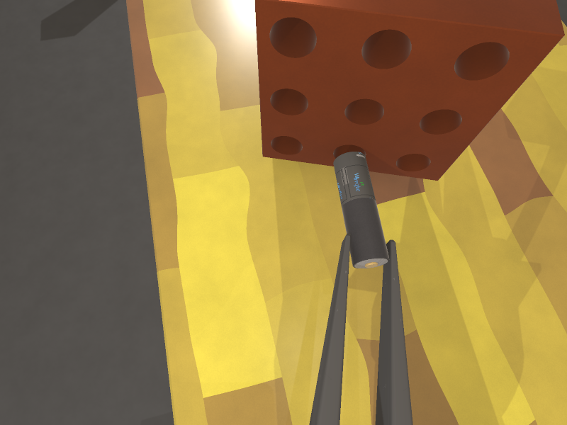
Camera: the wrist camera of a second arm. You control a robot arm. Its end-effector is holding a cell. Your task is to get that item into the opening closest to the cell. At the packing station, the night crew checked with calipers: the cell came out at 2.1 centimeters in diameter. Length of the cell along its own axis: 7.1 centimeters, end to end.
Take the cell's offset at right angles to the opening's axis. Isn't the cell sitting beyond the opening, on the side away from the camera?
No
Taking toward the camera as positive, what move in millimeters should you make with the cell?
-2.4 mm
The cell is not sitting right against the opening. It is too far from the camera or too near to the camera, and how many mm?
Too near to the camera, by 2.4 mm.
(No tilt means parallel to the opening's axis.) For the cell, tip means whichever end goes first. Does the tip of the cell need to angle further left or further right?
Further right
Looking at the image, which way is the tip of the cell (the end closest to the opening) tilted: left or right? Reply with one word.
left
